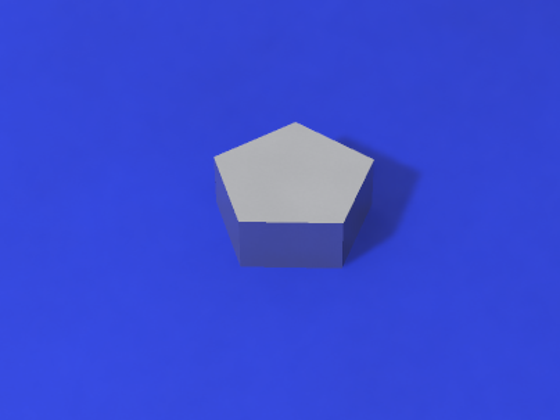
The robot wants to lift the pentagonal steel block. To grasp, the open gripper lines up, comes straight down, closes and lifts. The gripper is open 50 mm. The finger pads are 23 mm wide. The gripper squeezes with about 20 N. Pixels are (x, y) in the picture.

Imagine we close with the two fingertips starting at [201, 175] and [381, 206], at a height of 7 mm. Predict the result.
It's held firmly, and lifts cleanly.
